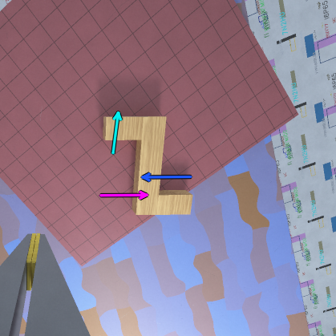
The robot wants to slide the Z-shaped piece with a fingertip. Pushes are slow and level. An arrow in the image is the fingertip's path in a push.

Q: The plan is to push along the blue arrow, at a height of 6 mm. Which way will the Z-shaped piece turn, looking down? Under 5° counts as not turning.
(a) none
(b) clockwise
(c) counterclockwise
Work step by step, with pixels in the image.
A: The push goes from [190, 176] to [142, 177].
In the image, it goes mostly left.
The center of mass is at [147, 166].
The push's line passes below the center of mass.
Pushing left, below the center of mass, turns it clockwise.
Answer: b
